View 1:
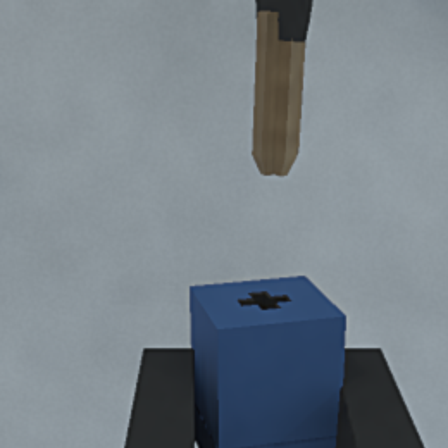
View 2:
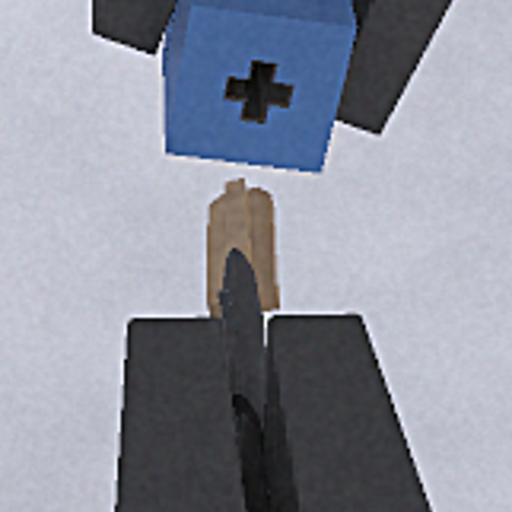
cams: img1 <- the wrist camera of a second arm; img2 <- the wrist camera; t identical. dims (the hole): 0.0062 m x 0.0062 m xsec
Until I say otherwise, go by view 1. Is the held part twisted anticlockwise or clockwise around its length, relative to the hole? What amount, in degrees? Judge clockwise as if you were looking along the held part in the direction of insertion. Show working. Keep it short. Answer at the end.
Across its tip, its midline runs from [263, 175] to [285, 172]
Matched to the hole, that would run from [260, 174] to [288, 173]
So it's rolled about 22° anticlockwise
So: Anticlockwise, 22°
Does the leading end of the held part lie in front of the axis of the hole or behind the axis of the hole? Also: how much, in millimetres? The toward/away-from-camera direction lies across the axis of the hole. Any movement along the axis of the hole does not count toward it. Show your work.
View 1: tip at [274, 173], hole at [264, 300]
View 2: tip at [241, 195], hole at [258, 92]
Let g be the gap along the axis, d the offset away from view 1's camera, and s the offset to the right in view 1
s ≈ 1.1 mm
In view 1 it looks 15.7 mm out along the axis: 0.94 g + 0.34 d = 15.7
In view 2 it looks 9.2 mm out along the axis: 0.46 g + 0.74 d - 0.49 s = 9.2
Solving: g = 15.4 mm, d = 3.6 mm
So: Behind, 3.6 mm
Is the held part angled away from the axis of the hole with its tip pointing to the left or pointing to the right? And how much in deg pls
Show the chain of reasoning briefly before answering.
Tip at [274, 173]
10 mm back along its center line: [278, 89]
If it were straight, that would be at [275, 89]
The difference has a component of 2.8 px to the right
At about 8.35 px/mm, that's 2.8 / 8.35 = 0.3 mm
Its rear end leans asin(0.3 / 10) = 2° that way, so its tip points to the left
So: Left, 2°
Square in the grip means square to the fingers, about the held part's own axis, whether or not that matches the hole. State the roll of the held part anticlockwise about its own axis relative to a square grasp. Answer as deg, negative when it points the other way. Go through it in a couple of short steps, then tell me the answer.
Across its tip, its midline runs from [263, 175] to [285, 172]
Square in the fingers, that would run from [261, 174] to [287, 172]
So it's rolled about 13° anticlockwise
So: 13
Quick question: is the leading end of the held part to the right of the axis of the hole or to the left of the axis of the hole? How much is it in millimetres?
Right, 1.1 mm
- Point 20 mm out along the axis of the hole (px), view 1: [266, 142]
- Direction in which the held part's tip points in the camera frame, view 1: [-0.01, 0.90, 0.44]
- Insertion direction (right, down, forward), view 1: [0.02, 0.89, 0.45]
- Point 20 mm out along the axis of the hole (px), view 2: [270, 195]
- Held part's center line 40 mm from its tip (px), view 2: [247, 465]
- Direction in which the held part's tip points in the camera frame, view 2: [0.04, -0.63, 0.77]
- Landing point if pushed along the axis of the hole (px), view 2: [233, 115]
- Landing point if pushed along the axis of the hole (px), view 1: [272, 291]
